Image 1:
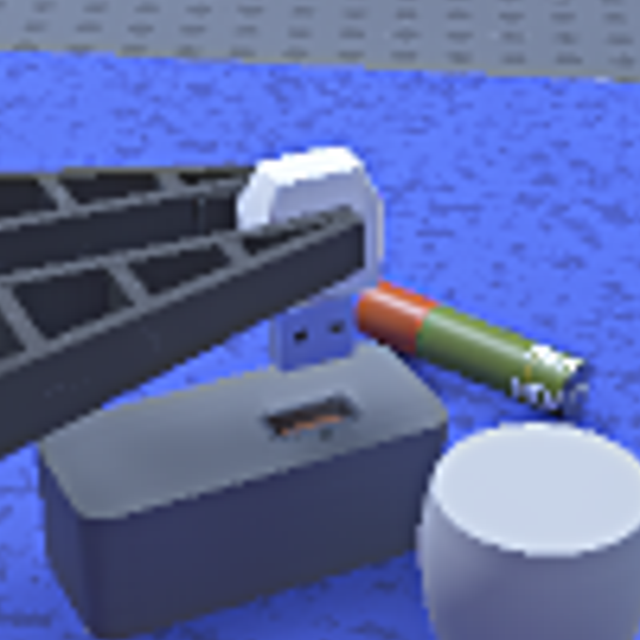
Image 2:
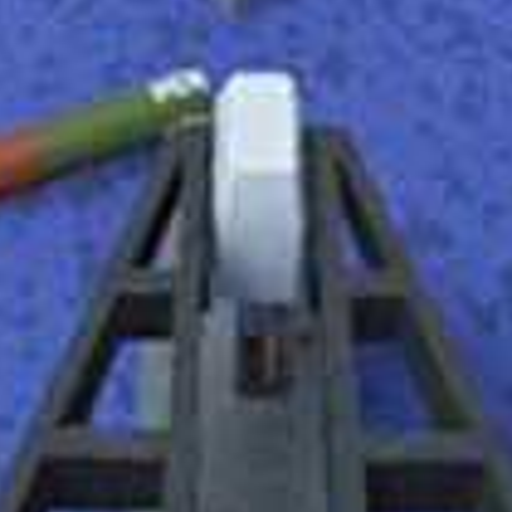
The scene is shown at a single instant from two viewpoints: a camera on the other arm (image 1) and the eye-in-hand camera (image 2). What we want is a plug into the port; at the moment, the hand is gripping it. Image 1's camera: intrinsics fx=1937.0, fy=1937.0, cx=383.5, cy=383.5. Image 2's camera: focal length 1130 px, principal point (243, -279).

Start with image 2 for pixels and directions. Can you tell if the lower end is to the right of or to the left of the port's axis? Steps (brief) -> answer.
Lower end at (255, 290), port at (263, 340)
Gap along the axis ≈ 9.4 mm
Pushed straight in, it lands at (253, 333)
Its miss has a component of 10.4 px to the left
Scale that way ≈ 7.76 px/mm
Offset = 10.4 / 7.76 = 1.3 mm
Answer: left
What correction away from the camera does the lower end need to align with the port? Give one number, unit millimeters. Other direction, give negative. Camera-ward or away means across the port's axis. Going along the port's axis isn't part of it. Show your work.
Image 2: lower end at (255, 290), port at (263, 340)
Image 1: lower end at (312, 357), port at (310, 417)
Let g be the gap along the axis, d the offset away from image 2's camera, and s the offset to the right in image 2
s ≈ -1.3 mm
In image 2 it looks 5.5 mm out along the axis: 0.5 g + 0.87 d + 0.01 s = 5.5
In image 1 it looks 8.6 mm out along the axis: 0.83 g + 0.21 d - 0.52 s = 8.6
Solving: g = 9.3 mm, d = 1.0 mm
Answer: -1.0
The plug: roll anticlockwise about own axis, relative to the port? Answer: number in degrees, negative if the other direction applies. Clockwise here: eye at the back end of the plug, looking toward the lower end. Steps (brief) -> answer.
Across its lower end, its midline runs from (237, 289) to (273, 290)
Matched to the port, that would run from (237, 289) to (273, 290)
So it's rolled about 0°
Answer: 0
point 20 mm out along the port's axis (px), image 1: (309, 300)
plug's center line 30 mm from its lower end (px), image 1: (310, 173)
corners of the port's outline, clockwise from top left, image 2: (244, 293), (282, 294), (284, 391), (243, 390)
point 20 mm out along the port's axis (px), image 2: (267, 245)
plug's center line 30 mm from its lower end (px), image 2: (260, 129)
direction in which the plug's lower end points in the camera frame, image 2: [-0.02, 0.85, 0.52]
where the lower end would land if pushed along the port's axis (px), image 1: (312, 411)
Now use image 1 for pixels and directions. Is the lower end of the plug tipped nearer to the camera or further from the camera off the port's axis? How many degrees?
0 deg
